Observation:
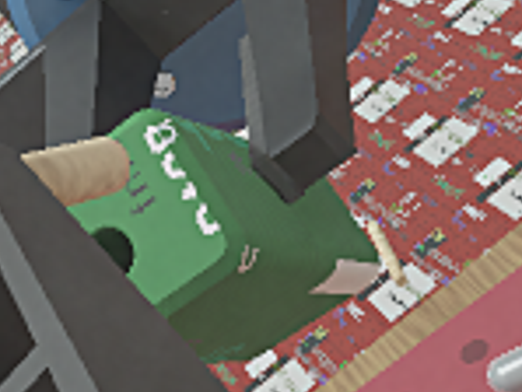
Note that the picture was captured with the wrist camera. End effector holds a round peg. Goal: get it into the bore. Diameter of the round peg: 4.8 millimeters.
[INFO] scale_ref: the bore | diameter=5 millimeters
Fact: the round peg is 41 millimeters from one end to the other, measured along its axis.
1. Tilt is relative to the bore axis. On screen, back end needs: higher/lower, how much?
Higher, 14.1°
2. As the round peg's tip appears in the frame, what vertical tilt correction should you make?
Tip tilted down
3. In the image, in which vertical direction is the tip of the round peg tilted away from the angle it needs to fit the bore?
Up
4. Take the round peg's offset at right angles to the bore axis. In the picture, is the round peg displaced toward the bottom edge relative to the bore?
No
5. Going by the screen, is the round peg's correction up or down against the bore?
The correction is down on the screen.
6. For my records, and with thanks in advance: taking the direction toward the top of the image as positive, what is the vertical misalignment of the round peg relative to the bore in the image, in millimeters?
+7.6 mm
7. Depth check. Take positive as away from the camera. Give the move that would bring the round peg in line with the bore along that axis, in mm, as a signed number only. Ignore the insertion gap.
+3.1
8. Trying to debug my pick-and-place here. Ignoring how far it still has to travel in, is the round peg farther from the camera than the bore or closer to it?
Closer
